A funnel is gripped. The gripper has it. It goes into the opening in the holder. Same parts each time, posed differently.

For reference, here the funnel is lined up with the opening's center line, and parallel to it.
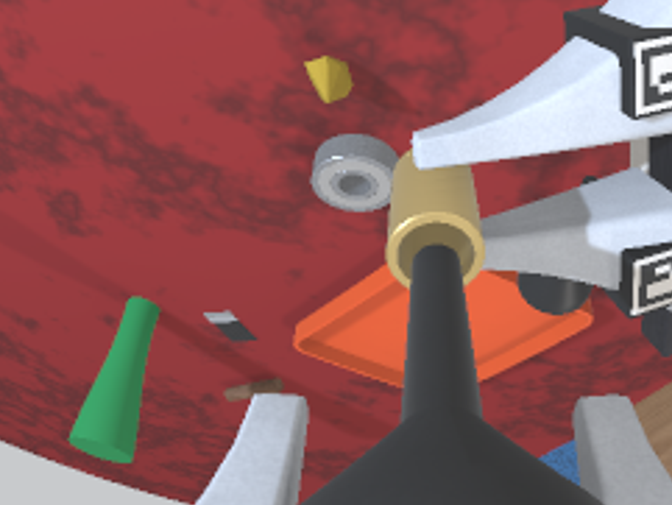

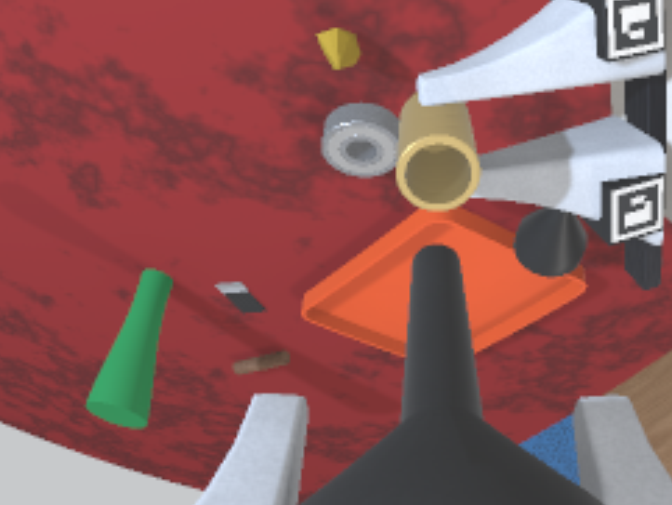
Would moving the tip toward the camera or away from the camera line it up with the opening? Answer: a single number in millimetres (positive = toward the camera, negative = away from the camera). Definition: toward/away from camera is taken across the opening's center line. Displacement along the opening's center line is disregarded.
4.9
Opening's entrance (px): [438, 174]
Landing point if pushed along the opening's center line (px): [433, 195]

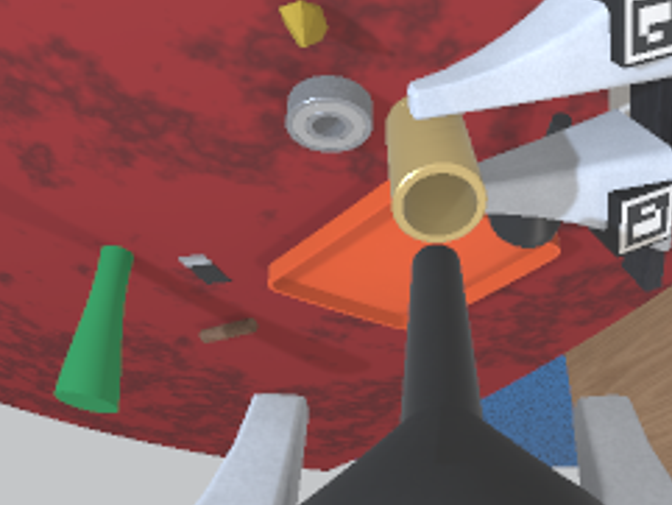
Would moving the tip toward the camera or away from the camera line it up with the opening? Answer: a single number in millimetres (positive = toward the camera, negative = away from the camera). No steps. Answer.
5.3
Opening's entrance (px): [440, 205]
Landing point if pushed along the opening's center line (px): [430, 230]

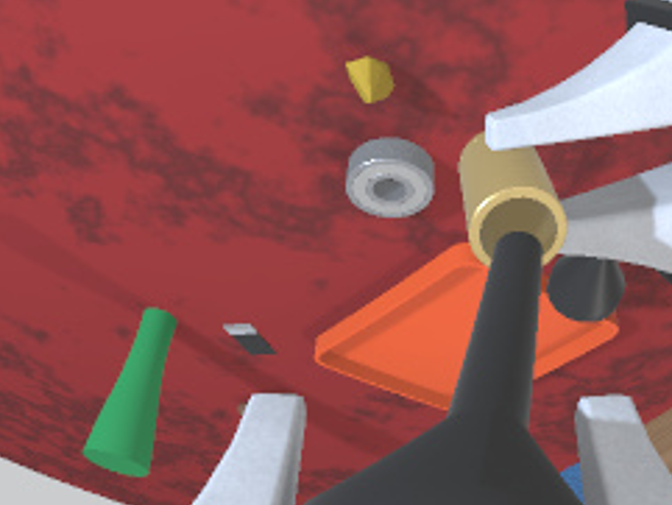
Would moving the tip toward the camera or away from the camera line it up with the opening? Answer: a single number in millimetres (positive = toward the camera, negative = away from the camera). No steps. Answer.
1.6
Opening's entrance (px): [518, 232]
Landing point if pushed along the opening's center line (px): [516, 241]

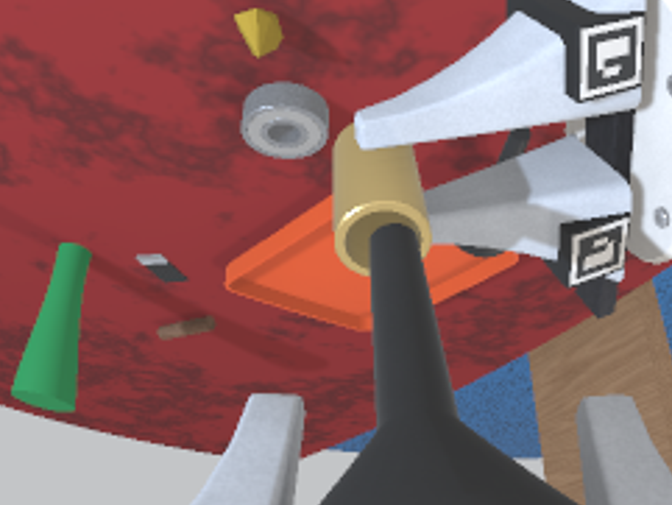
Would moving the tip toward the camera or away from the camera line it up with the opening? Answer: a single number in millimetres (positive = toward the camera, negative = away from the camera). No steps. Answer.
-3.5
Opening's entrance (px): [383, 242]
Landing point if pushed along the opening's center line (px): [391, 226]

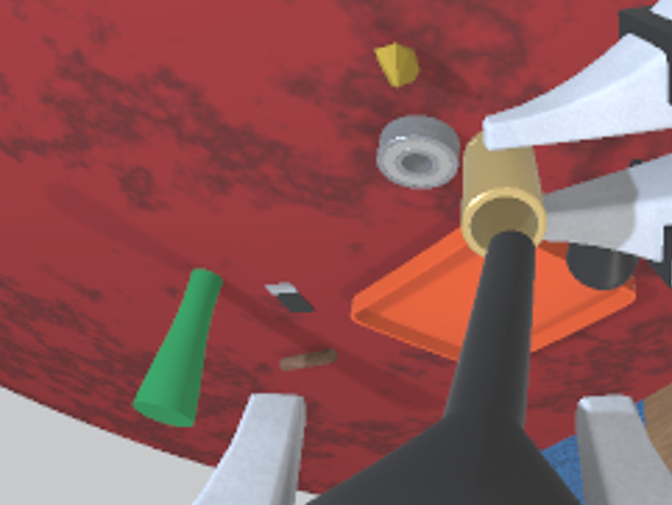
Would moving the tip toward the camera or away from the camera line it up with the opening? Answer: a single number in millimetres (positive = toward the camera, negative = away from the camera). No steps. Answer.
-8.1
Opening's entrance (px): [504, 226]
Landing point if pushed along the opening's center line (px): [506, 192]

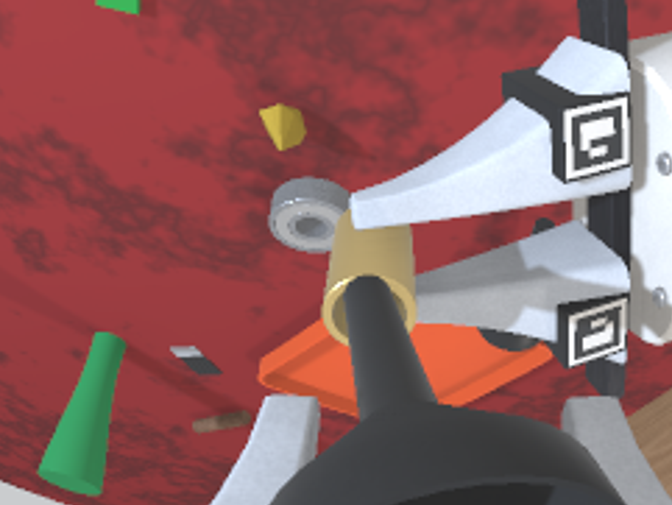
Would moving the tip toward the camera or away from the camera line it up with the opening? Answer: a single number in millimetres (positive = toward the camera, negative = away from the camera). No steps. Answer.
-7.3
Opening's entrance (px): [369, 315]
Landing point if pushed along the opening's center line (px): [367, 283]
